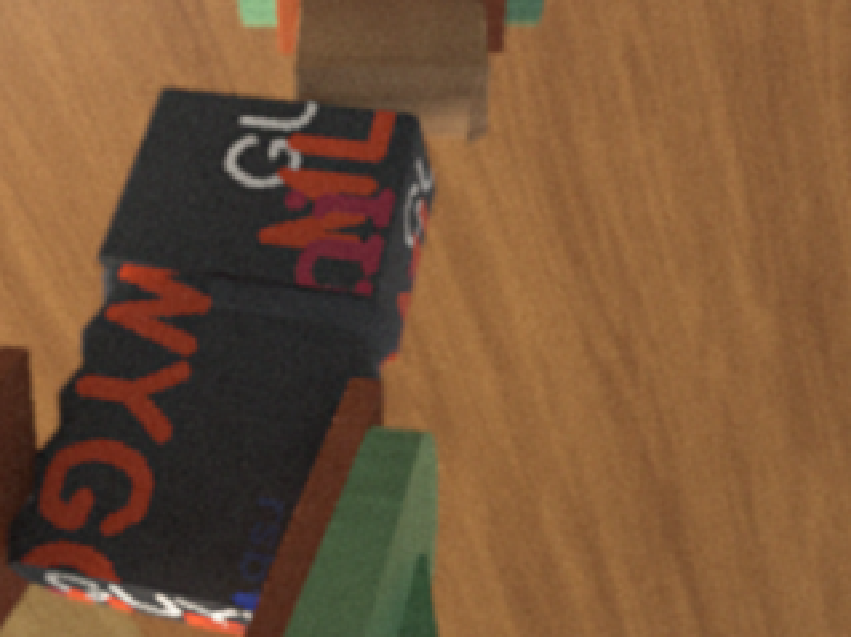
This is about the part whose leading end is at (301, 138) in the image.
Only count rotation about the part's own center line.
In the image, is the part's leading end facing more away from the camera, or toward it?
away

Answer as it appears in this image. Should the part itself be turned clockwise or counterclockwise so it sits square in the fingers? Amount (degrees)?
clockwise, 2 deg
